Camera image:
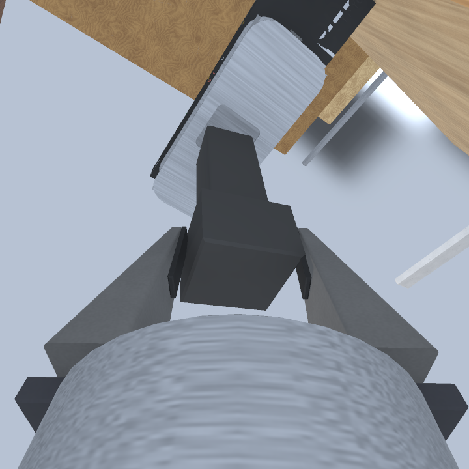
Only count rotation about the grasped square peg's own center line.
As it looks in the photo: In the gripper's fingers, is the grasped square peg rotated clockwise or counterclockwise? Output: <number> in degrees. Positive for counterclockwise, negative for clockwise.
-18.3
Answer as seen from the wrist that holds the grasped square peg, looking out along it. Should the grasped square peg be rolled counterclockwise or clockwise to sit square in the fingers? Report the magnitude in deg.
counterclockwise, 18.3 degrees
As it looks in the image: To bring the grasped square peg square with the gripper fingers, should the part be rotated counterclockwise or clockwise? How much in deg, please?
counterclockwise, 18.3 degrees
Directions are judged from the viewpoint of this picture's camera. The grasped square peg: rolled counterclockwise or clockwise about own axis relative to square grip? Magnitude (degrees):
clockwise, 18.3 degrees
